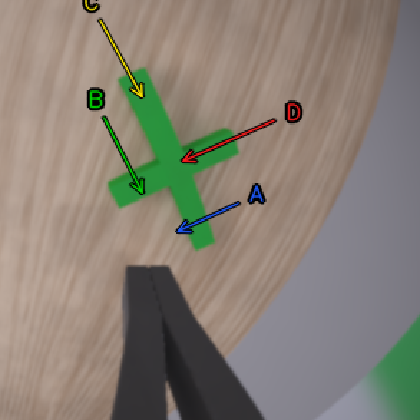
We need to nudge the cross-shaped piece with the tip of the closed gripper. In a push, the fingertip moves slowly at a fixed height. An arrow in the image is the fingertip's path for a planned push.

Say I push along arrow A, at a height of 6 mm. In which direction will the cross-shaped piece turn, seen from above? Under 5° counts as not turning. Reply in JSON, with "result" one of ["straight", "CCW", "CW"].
{"result": "CW"}
